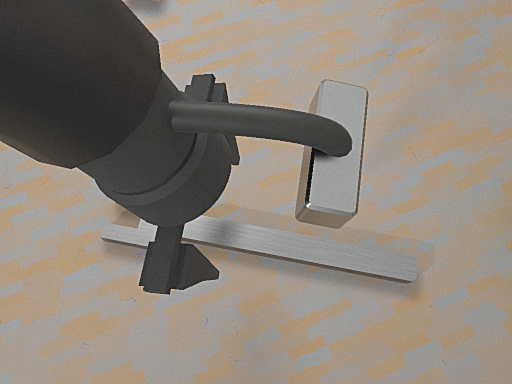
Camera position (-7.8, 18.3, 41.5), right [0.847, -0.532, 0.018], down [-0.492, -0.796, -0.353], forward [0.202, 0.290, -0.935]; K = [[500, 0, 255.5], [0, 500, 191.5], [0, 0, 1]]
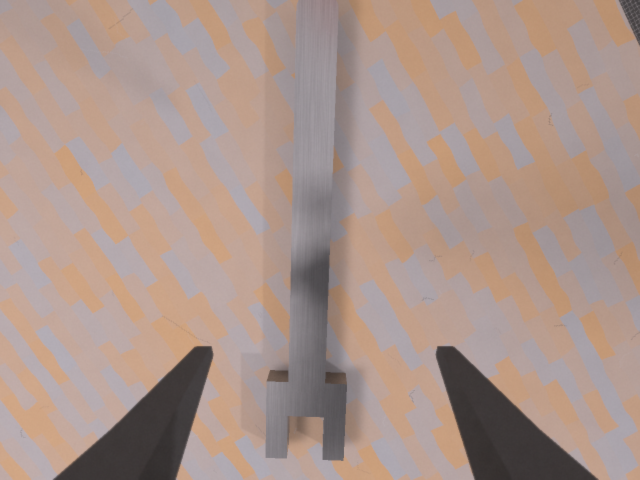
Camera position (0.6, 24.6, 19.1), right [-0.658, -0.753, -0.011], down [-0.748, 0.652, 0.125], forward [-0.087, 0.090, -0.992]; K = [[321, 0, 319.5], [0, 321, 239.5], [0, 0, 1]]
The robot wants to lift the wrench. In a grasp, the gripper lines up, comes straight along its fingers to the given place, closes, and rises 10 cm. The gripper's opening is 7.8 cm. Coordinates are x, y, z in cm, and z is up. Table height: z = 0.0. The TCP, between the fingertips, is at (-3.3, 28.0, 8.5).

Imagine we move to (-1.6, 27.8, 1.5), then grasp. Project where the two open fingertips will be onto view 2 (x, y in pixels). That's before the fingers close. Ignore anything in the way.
(238, 267) and (377, 267)

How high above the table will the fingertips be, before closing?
1.5 cm

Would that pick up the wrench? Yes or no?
No

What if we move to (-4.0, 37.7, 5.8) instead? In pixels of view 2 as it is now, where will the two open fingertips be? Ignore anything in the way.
(92, 464) and (260, 464)

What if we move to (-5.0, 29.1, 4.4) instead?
(249, 351) and (411, 351)
